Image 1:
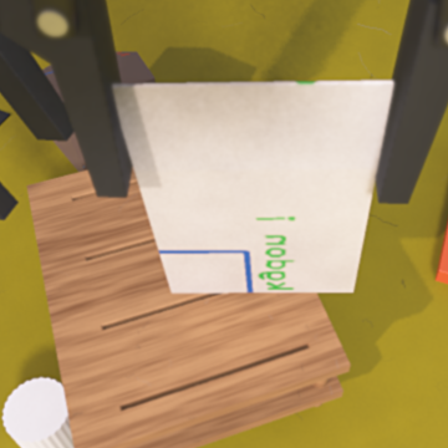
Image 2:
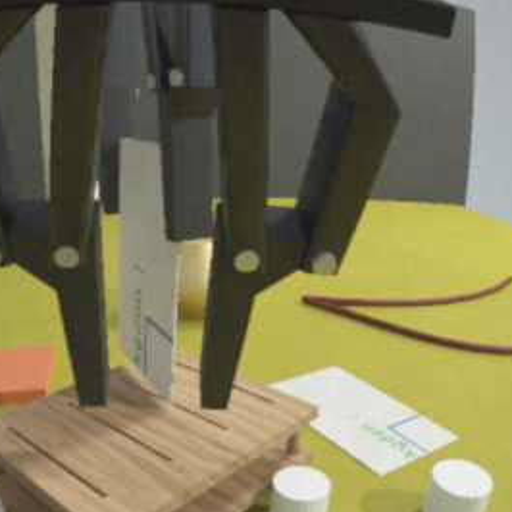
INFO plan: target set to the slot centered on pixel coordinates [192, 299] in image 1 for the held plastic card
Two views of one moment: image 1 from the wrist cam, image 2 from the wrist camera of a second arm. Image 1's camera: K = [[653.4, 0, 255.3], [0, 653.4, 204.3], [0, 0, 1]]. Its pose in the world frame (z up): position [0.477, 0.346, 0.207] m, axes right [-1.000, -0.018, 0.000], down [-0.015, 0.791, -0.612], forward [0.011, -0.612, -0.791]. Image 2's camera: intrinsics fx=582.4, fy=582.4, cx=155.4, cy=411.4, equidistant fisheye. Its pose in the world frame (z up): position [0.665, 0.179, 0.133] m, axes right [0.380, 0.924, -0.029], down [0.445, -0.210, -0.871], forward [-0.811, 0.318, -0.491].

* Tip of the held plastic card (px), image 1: [261, 291]
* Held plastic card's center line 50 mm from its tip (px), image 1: [256, 193]
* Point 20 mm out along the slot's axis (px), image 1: [186, 263]
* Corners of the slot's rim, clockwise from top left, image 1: [105, 324], [273, 273], [275, 276], [106, 327]
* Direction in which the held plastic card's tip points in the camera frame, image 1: [0.03, 0.57, 0.82]
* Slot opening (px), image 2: [168, 401]
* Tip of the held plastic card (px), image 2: [142, 373]
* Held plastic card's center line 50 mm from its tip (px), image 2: [145, 245]
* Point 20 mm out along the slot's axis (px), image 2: [167, 349]
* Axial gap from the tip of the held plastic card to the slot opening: 2.4 mm
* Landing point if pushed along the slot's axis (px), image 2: [142, 379]
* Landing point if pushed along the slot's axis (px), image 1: [261, 295]
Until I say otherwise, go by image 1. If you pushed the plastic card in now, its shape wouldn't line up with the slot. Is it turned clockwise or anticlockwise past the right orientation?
It's turned clockwise past it.
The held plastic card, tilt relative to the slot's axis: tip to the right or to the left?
Right
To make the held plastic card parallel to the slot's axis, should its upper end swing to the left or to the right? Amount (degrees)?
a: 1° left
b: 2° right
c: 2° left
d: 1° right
b
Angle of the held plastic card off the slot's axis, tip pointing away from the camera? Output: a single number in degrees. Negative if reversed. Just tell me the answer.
3
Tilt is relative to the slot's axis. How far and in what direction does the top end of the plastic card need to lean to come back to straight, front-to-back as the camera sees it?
3° away from the camera
